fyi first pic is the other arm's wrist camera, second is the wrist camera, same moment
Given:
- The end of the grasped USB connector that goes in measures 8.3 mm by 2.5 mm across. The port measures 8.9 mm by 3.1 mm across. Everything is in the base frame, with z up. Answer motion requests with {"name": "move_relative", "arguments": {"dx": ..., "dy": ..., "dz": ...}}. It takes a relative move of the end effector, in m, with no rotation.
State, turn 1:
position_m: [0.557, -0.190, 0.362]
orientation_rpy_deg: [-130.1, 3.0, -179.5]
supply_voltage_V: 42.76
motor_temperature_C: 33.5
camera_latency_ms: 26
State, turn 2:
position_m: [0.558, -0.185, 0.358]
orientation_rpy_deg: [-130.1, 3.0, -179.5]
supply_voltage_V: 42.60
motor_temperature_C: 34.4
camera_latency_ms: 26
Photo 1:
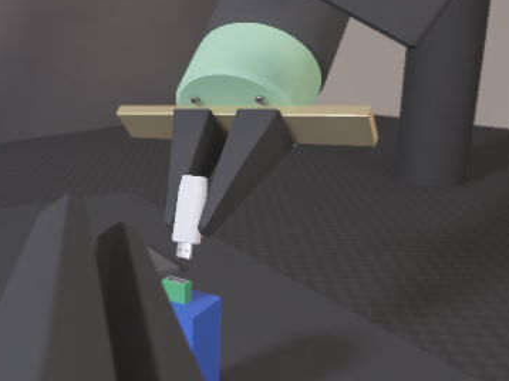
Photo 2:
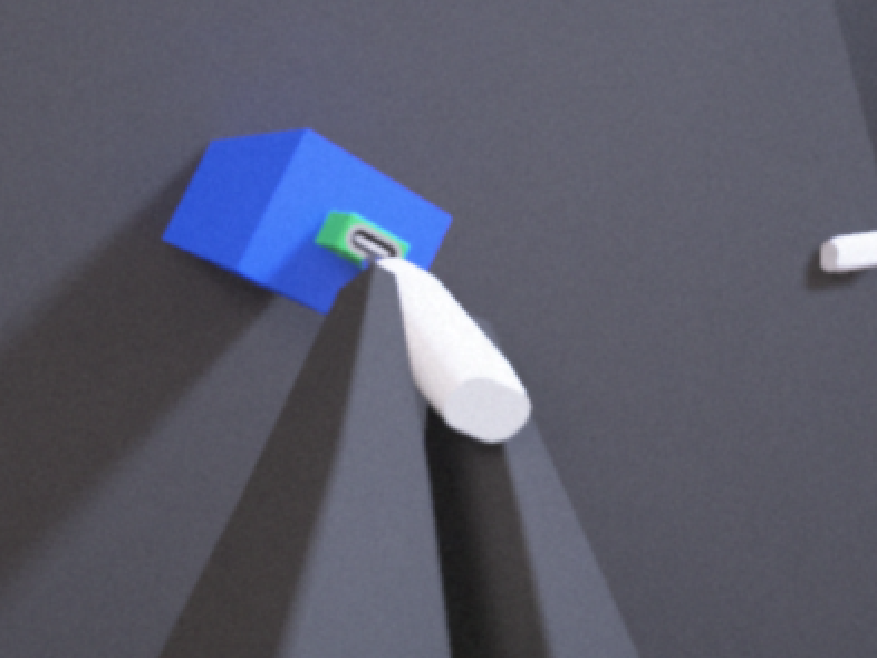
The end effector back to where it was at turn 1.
{"name": "move_relative", "arguments": {"dx": -0.001, "dy": -0.005, "dz": 0.004}}

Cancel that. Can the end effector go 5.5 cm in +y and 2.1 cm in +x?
{"name": "move_relative", "arguments": {"dx": 0.021, "dy": 0.055, "dz": 0.000}}
